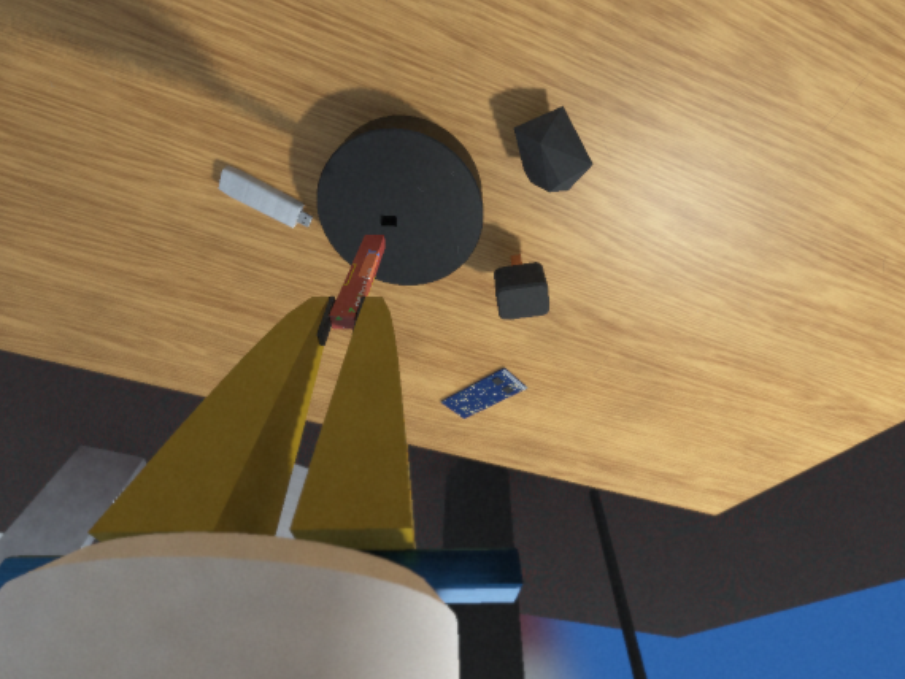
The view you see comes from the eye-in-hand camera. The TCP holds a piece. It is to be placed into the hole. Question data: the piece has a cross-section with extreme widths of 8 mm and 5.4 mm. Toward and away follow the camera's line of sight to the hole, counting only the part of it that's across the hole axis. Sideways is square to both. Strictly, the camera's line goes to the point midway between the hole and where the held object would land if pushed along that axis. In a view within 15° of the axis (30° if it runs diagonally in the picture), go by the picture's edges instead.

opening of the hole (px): [388, 220]
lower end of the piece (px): [375, 240]
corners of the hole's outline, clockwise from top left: [379, 215], [396, 215], [397, 226], [380, 225]
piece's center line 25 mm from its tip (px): [362, 273]
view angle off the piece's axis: 31°
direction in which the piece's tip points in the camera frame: [0.05, -0.64, 0.77]
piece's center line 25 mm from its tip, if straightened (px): [362, 273]
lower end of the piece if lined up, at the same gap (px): [374, 259]

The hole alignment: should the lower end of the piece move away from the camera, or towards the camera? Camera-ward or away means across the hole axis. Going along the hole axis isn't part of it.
away

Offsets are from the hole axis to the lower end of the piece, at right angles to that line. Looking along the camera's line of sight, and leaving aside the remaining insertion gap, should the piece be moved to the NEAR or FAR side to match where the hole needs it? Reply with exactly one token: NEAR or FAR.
FAR

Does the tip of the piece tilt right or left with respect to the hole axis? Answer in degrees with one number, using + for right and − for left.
0

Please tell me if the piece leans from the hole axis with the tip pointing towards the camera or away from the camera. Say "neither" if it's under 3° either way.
neither

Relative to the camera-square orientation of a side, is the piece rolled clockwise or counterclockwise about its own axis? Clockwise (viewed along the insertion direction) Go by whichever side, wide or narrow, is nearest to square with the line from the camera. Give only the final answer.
counterclockwise
